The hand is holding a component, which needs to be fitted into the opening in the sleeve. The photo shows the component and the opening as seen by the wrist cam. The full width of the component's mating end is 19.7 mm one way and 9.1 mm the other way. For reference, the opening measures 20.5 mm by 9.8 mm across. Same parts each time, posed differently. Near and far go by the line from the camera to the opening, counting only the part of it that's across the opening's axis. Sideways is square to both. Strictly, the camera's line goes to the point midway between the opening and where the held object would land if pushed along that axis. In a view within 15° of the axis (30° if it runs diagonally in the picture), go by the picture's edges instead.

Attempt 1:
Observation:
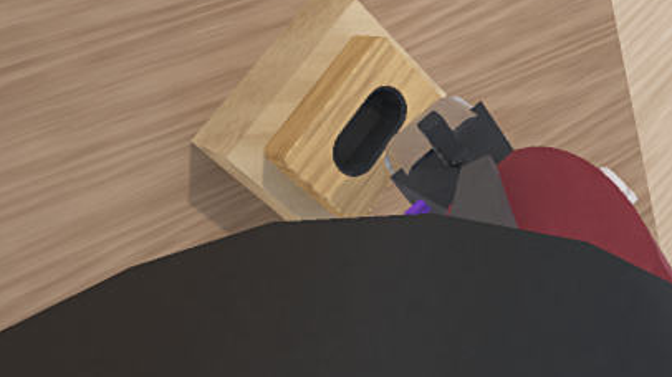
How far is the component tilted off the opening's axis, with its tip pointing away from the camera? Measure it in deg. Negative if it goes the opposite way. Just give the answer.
6
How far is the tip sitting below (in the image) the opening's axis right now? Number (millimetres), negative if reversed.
-2
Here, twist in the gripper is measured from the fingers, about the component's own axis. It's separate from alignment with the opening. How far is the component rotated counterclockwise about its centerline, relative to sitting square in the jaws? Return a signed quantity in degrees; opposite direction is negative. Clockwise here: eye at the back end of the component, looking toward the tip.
0
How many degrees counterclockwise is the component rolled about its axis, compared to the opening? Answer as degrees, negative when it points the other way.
-7

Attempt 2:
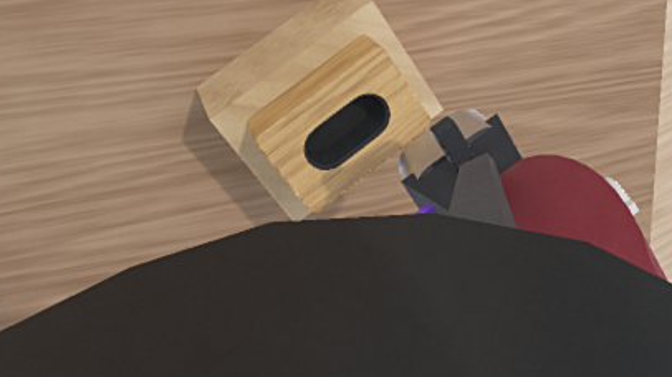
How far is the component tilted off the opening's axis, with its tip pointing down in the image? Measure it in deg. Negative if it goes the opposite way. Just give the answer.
3
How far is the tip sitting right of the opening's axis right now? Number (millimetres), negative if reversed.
10
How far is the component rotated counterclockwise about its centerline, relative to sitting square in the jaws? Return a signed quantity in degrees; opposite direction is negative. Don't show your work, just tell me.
-4
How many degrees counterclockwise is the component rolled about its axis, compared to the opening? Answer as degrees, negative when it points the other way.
-2

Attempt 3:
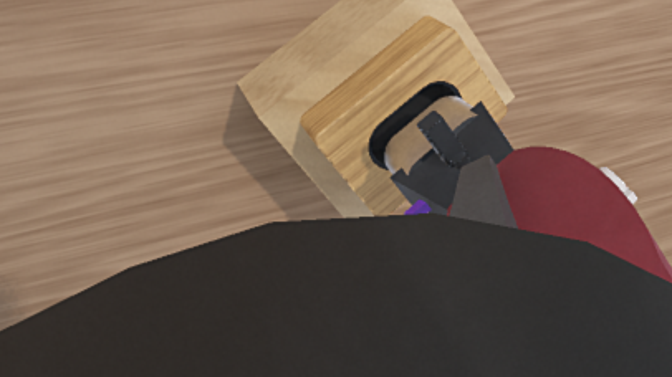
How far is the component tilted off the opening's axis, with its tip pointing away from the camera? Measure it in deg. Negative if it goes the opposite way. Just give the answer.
0
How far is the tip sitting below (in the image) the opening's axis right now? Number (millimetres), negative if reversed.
0
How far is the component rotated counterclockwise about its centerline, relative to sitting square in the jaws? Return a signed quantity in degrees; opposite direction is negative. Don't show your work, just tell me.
0
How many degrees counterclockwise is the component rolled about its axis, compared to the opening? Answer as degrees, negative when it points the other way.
0

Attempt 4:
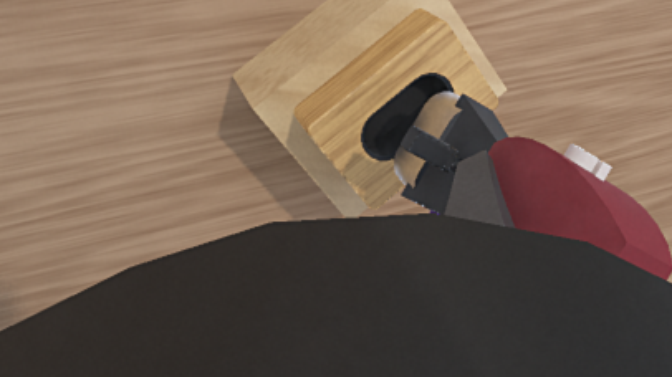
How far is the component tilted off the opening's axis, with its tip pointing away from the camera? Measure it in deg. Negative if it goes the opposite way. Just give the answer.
4
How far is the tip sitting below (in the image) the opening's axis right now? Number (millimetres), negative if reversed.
0
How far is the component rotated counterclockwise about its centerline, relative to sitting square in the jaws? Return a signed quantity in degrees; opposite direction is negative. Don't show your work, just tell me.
21
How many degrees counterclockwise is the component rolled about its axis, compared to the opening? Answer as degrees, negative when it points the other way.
21

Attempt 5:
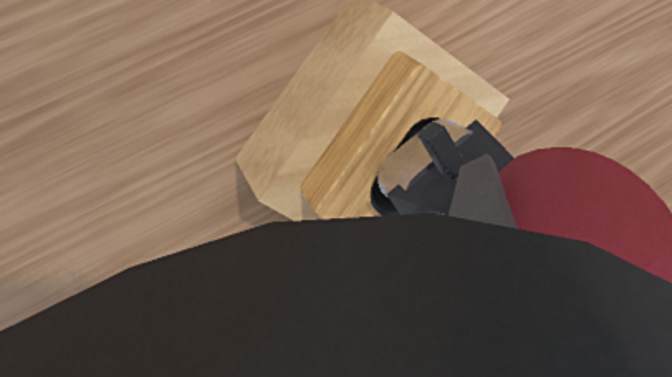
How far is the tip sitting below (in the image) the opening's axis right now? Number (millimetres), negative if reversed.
-2
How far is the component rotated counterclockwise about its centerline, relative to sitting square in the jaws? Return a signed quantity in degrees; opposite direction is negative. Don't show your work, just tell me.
-5
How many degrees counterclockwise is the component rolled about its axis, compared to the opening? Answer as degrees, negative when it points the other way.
-22

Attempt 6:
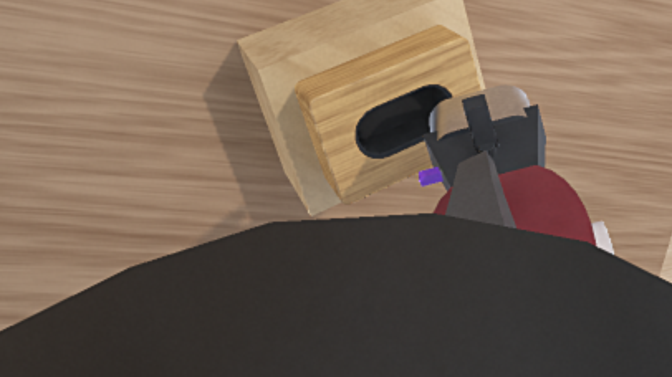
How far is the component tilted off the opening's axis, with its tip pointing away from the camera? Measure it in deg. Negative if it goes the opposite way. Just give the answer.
8
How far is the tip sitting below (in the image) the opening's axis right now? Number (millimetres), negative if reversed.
-11
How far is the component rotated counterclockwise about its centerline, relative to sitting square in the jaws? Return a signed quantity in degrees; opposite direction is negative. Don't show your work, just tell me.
-16
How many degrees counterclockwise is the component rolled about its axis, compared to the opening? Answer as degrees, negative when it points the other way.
2

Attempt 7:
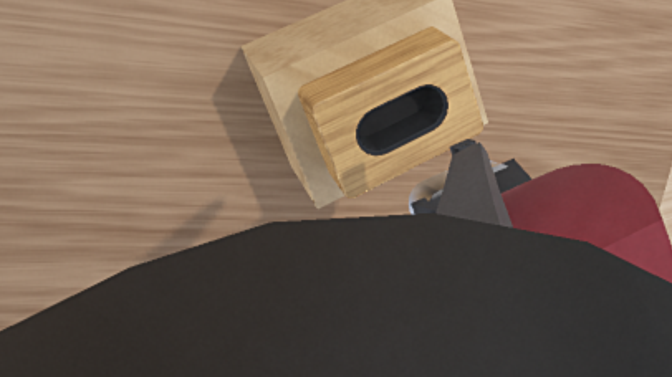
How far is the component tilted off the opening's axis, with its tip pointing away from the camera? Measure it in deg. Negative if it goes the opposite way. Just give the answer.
17
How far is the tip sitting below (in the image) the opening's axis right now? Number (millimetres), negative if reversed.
3
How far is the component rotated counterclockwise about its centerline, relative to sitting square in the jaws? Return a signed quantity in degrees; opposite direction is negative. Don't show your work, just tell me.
-20
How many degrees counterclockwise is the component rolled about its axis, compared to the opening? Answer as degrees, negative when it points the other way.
-4
